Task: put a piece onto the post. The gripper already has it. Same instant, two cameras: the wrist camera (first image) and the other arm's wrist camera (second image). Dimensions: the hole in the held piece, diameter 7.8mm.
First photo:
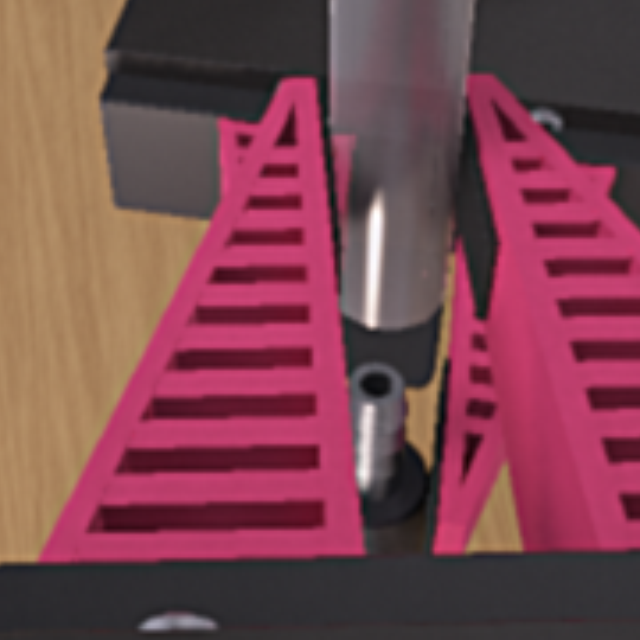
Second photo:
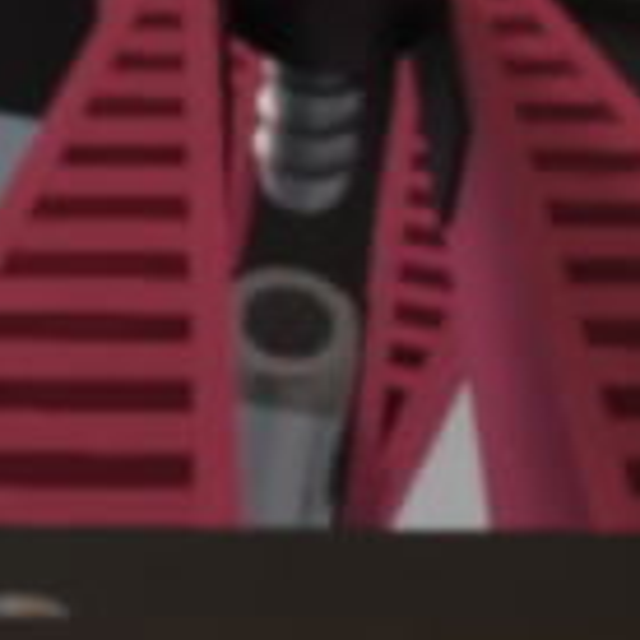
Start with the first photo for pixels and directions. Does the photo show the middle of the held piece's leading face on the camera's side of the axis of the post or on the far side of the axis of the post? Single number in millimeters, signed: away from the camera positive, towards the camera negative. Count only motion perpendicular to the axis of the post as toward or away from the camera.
-2.6
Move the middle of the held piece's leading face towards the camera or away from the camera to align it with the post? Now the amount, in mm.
away, 2.6 mm
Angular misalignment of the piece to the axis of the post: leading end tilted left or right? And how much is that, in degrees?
0°
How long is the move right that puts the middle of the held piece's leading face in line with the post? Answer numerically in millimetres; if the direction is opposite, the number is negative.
-0.4
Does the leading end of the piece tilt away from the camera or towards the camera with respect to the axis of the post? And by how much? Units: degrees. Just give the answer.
0°
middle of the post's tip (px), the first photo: (376, 384)
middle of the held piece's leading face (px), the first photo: (386, 285)
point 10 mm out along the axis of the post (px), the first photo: (380, 320)
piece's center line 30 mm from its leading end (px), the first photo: (400, 29)
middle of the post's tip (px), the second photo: (302, 182)
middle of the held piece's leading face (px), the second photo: (287, 321)
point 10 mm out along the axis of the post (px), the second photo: (291, 278)
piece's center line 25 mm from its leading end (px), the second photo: (263, 514)
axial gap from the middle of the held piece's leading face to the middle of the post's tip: 17.8 mm
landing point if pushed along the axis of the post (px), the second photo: (306, 157)
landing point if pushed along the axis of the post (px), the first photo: (379, 404)
